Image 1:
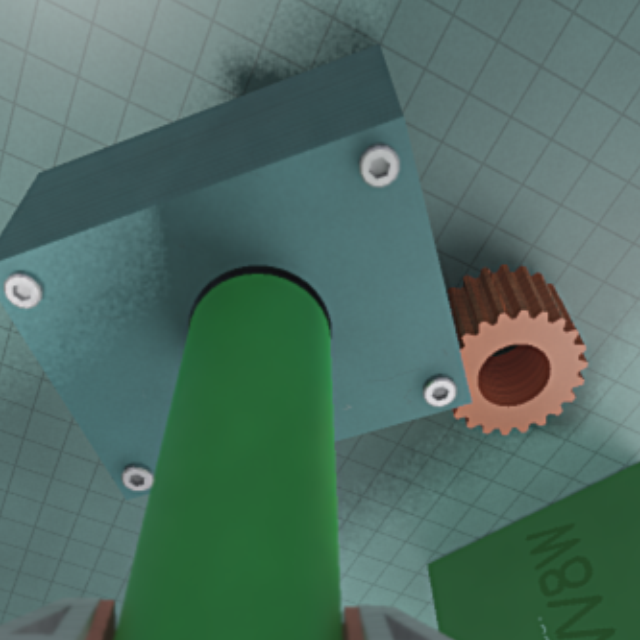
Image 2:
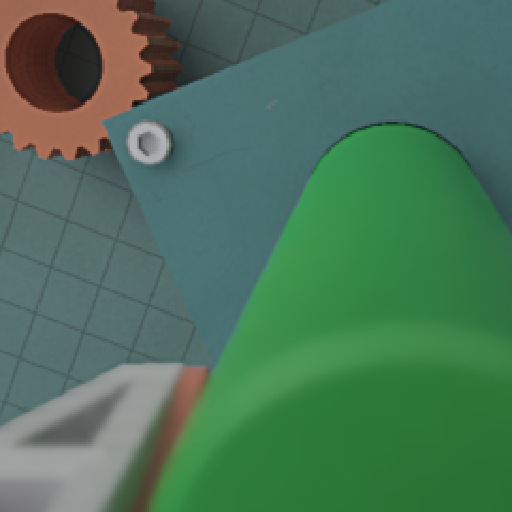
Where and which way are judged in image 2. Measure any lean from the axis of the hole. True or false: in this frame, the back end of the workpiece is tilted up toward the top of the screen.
False
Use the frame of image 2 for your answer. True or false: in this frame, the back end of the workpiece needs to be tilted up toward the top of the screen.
True
